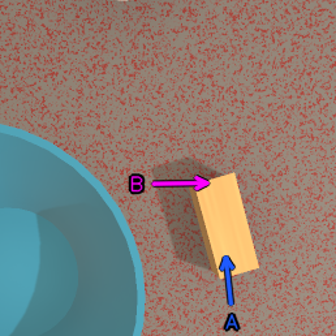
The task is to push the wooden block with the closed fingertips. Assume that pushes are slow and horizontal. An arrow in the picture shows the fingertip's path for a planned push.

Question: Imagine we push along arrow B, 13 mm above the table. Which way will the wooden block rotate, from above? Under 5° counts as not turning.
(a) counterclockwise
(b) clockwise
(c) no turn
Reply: b
